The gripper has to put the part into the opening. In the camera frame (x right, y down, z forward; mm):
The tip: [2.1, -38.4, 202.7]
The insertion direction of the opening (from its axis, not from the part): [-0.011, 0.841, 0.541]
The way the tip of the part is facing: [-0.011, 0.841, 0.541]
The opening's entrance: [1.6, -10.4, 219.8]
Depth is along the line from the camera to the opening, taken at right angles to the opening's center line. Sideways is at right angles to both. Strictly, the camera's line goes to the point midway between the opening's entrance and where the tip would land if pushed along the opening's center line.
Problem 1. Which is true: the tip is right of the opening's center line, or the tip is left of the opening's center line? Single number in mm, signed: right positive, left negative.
0.1
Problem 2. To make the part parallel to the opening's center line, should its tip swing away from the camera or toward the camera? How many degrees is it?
0.0 degrees
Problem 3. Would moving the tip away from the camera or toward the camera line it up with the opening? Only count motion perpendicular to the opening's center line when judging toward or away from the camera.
toward
